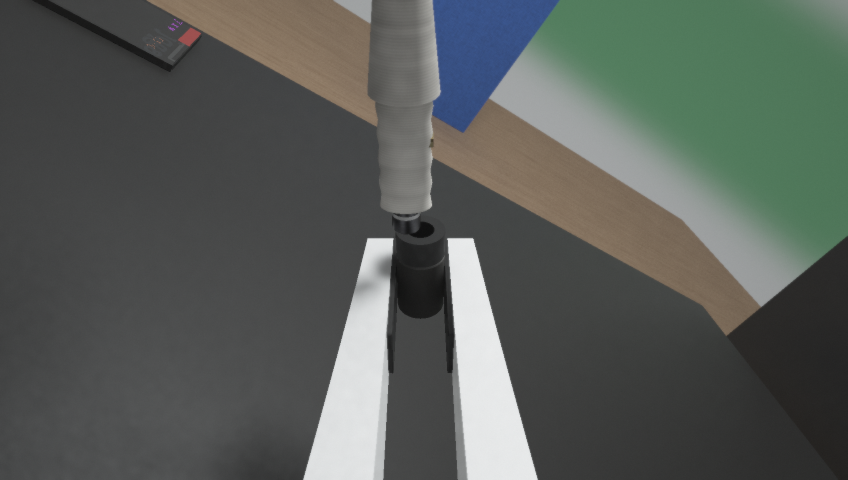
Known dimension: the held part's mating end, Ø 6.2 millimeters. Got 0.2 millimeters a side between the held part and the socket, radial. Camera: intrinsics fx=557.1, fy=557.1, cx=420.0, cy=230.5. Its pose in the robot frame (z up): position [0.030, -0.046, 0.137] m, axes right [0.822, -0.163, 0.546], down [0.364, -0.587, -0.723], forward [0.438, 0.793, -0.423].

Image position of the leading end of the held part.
(406, 226)
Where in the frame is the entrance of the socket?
(420, 229)
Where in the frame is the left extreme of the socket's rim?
(406, 229)
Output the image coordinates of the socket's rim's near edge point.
(420, 238)
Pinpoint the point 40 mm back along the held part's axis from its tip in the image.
(402, 43)
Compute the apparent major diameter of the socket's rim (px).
28 px
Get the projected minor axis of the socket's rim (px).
17 px
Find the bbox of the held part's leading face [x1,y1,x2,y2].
[392, 218, 420, 234]
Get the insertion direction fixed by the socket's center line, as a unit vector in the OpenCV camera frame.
[0.00, 0.80, 0.60]
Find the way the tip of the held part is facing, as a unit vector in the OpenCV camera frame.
[0.00, 0.81, 0.59]
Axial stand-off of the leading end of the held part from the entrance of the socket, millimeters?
4.7 mm
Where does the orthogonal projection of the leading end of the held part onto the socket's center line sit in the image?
(420, 212)
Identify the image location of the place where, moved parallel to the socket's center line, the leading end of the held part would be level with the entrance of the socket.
(406, 243)
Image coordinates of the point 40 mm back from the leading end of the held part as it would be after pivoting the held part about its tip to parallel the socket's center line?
(403, 43)
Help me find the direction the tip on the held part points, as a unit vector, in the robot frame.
[0.55, 0.00, -0.83]
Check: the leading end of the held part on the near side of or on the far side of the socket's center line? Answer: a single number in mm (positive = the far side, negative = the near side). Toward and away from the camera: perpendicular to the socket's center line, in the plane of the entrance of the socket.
-5.2
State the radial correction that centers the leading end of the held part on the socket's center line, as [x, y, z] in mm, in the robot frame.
[3.3, 4.7, 2.2]
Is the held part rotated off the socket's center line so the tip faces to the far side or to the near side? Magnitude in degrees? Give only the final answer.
near side, 0.2 degrees
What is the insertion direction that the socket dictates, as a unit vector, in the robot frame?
[0.55, 0.00, -0.83]
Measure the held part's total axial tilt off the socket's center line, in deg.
0.2 degrees
